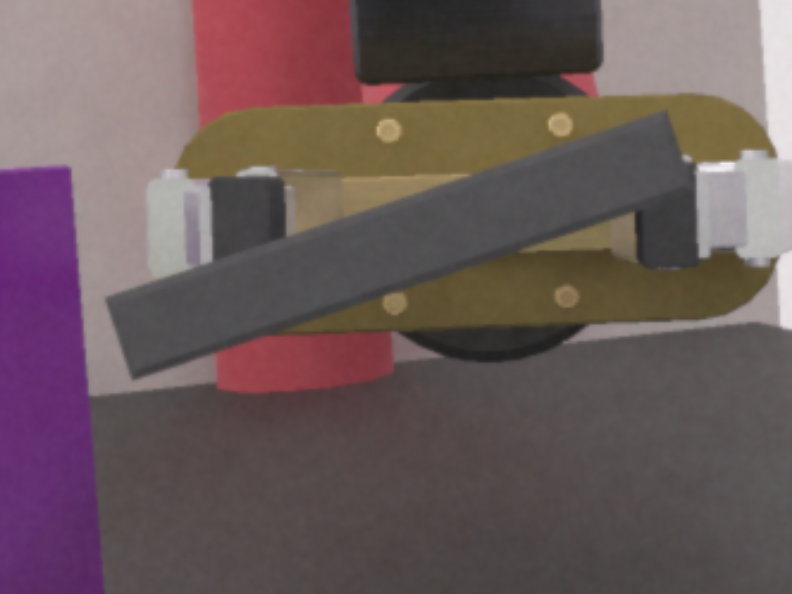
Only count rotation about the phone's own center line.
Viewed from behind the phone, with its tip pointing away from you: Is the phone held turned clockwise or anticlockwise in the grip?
Clockwise
